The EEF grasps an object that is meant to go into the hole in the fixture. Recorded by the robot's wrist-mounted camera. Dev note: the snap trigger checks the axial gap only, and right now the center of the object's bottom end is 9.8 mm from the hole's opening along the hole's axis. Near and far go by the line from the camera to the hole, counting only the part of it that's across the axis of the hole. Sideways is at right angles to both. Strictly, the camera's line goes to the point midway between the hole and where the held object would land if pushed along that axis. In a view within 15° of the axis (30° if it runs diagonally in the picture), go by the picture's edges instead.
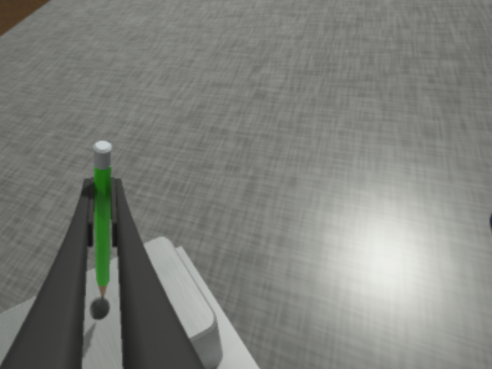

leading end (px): (102, 299)
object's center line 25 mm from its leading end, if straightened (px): (90, 271)
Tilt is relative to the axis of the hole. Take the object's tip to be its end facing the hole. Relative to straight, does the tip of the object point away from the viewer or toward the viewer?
away
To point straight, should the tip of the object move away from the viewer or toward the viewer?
toward
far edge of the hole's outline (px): (95, 299)
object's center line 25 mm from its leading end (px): (102, 270)
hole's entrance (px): (98, 308)
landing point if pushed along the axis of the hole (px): (107, 308)
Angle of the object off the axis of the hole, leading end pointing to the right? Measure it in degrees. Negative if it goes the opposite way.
-13
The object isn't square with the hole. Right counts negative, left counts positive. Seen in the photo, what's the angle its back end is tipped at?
-13°
